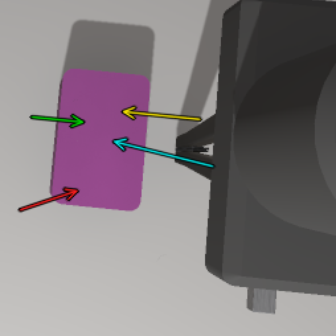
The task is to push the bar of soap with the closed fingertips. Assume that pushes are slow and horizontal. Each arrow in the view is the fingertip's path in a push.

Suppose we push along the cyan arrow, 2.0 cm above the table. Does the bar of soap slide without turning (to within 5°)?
Yes
